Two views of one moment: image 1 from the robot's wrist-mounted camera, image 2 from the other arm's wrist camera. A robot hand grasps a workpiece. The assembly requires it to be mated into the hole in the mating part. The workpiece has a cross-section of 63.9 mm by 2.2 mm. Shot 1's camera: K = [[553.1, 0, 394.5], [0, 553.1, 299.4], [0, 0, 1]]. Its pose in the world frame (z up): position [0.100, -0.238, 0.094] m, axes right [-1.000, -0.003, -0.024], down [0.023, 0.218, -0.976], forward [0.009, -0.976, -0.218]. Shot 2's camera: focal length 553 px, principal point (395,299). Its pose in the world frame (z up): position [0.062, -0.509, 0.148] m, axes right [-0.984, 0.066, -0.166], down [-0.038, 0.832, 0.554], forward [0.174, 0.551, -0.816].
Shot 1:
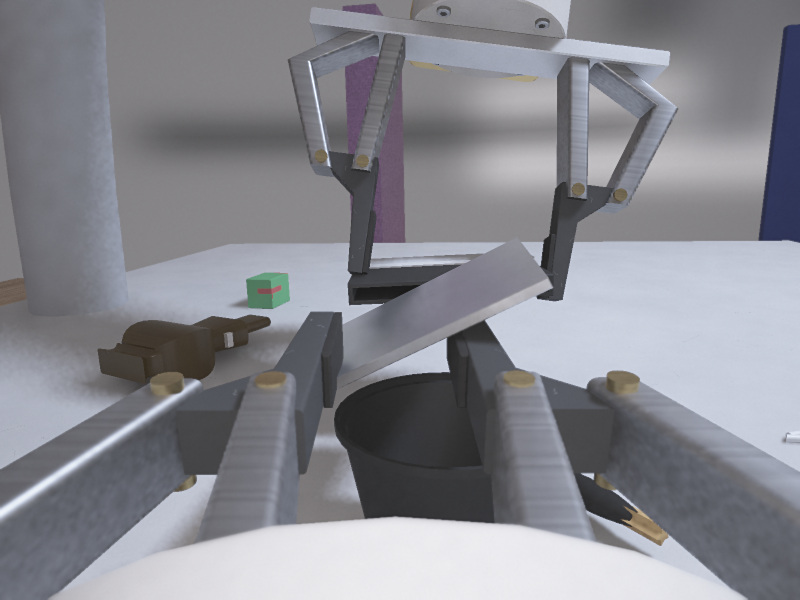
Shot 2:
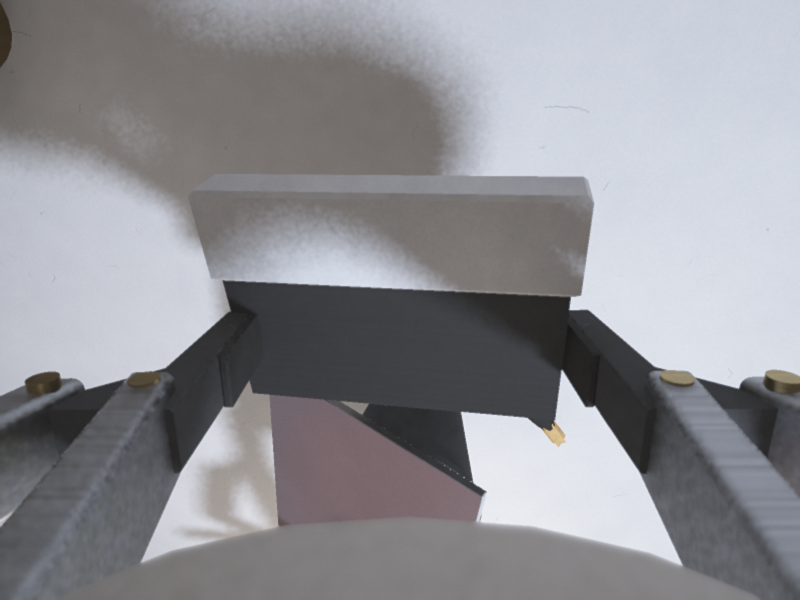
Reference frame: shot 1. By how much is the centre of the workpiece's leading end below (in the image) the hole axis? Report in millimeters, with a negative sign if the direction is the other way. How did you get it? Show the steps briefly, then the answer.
Leading end at (428,285), hole at (450,289)
Gap along the axis ≈ 5.9 mm
Pushed straight in, it lands at (427,282)
Its miss has a component of 7.7 px up in the image
Scale that way ≈ 2.93 px/mm
Offset = 7.7 / 2.93 = 2.6 mm
Answer: -2.6

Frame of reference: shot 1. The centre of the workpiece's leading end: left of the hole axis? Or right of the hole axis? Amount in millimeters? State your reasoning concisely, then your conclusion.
Leading end at (428,285), hole at (450,289)
Gap along the axis ≈ 5.9 mm
Pushed straight in, it lands at (427,282)
Its miss has a component of 23.7 px left
Scale that way ≈ 2.98 px/mm
Offset = 23.7 / 2.98 = 8.0 mm
Answer: 8.0 mm left

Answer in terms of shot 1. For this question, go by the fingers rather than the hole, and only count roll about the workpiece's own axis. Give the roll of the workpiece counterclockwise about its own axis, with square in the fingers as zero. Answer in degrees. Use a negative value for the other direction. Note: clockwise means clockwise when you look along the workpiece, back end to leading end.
28

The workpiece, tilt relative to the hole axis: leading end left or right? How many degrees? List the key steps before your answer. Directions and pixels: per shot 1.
Leading end at (428,285)
50 mm back along its center line: (410,322)
If it were straight, that would be at (439,323)
The difference has a component of 29.5 px left
At about 4.22 px/mm, that's 29.5 / 4.22 = 7.0 mm
Its back end leans asin(7.0 / 50) = 8° that way, so its leading end points right
Answer: 8° right

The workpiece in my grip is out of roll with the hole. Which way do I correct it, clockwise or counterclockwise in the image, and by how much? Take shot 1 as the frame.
Clockwise, by 25°.

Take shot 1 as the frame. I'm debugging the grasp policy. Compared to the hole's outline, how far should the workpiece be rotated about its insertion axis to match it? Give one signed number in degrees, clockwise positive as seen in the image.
25°

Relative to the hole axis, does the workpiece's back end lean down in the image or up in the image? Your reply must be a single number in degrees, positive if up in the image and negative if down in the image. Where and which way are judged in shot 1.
0
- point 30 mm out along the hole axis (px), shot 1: (460,309)
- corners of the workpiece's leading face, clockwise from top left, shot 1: (344,323), (515,237), (518,244), (347,329)
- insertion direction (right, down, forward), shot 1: [0.00, -0.20, 0.98]
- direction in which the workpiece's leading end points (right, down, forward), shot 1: [0.14, -0.20, 0.97]
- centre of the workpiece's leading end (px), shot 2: (365,420)
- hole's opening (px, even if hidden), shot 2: (399,396)
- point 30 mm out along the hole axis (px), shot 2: (405,481)
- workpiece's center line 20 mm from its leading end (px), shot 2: (361,476)
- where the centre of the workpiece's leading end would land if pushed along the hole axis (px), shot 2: (363,402)
